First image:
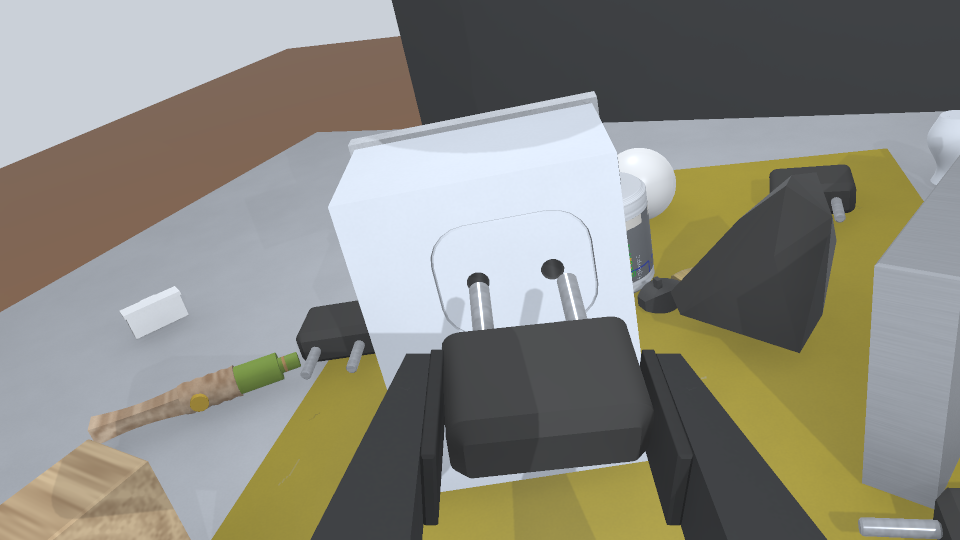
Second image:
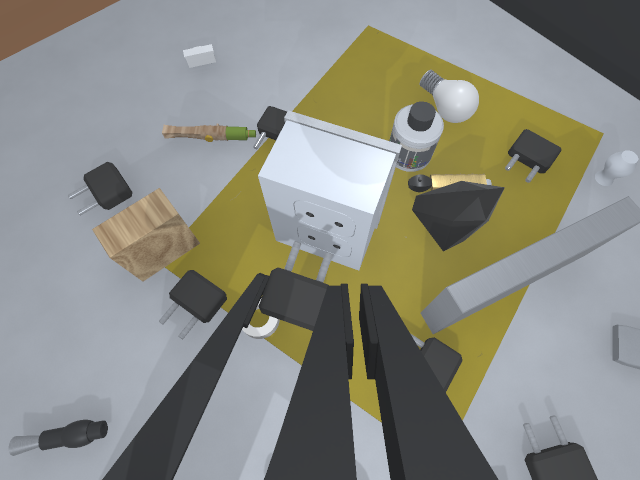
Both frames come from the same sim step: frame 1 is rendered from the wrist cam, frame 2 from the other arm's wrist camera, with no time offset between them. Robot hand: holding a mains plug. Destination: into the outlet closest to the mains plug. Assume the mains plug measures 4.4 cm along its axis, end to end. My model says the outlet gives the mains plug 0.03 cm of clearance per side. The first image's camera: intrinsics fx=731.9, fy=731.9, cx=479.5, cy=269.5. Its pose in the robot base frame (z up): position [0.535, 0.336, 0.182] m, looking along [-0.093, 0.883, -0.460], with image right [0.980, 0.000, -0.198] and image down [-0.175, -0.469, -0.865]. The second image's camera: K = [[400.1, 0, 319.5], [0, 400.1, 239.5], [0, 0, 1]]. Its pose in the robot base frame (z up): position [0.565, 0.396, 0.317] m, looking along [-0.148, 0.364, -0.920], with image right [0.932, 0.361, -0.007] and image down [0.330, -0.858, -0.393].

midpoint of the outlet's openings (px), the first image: (515, 275)
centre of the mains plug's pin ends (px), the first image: (522, 283)
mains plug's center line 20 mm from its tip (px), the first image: (534, 350)
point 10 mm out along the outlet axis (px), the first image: (517, 295)
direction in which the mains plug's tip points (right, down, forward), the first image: [-0.07, -0.64, 0.76]
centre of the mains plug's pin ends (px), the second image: (313, 247)
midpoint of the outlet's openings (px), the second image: (324, 219)
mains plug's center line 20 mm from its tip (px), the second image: (302, 280)
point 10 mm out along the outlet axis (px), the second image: (318, 233)
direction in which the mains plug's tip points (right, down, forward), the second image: [0.32, -0.93, 0.16]
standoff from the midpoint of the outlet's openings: 23.7 mm
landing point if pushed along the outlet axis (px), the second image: (328, 213)
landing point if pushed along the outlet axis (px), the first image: (517, 236)

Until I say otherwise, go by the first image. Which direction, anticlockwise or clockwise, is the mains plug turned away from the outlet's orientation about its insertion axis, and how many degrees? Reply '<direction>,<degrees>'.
clockwise,7

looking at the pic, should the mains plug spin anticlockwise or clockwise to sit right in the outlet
anticlockwise

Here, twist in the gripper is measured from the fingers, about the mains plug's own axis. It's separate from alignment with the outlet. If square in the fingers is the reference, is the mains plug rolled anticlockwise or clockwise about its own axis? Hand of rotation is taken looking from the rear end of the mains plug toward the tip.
anticlockwise

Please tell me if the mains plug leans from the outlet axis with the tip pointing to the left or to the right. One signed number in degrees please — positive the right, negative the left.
-3

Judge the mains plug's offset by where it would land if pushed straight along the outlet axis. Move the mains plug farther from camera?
Yes

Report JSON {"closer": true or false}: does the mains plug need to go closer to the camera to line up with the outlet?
{"closer": false}

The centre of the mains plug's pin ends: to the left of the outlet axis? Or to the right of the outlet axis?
right

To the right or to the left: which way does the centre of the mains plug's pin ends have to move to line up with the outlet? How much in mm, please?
1.5 mm left

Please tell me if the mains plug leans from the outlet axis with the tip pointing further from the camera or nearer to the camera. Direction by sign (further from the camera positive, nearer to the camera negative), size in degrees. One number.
-12

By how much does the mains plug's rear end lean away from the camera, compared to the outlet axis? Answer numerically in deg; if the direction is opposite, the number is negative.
12
